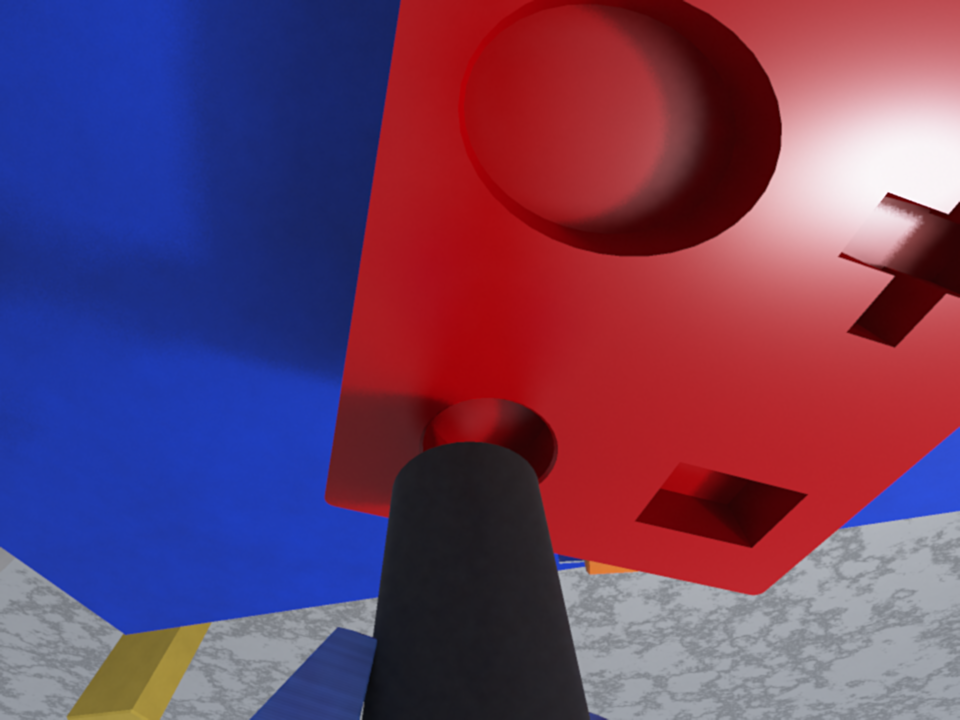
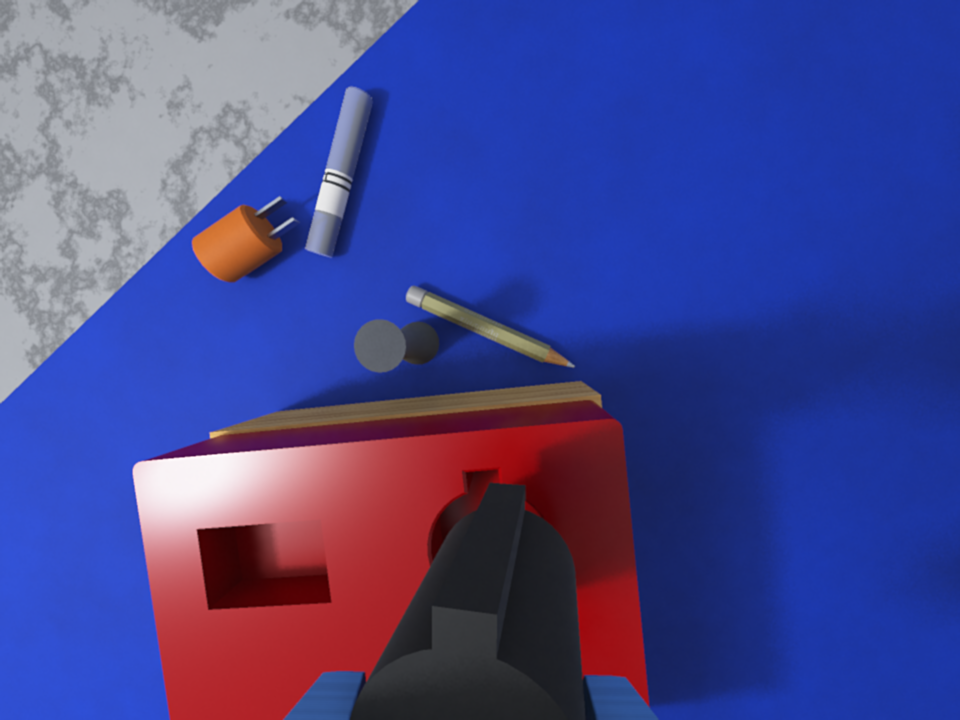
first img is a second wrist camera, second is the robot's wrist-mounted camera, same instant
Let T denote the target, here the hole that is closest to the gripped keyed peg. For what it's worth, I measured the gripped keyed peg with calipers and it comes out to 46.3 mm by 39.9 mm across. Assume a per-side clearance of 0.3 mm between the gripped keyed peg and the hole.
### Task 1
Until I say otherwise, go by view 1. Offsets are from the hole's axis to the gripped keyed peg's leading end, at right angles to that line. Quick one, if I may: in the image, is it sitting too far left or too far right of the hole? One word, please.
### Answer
left

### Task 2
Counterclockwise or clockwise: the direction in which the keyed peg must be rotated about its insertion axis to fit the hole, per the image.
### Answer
counterclockwise

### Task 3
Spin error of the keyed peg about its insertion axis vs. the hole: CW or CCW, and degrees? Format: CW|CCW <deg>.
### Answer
CW 7

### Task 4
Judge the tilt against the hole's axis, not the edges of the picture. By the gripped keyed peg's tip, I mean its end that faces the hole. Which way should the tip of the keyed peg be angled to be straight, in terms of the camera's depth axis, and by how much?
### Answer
Away from the camera, 2°

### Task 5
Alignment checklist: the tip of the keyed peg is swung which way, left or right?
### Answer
left

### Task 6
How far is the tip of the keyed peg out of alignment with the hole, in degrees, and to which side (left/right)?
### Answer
5 degrees, left
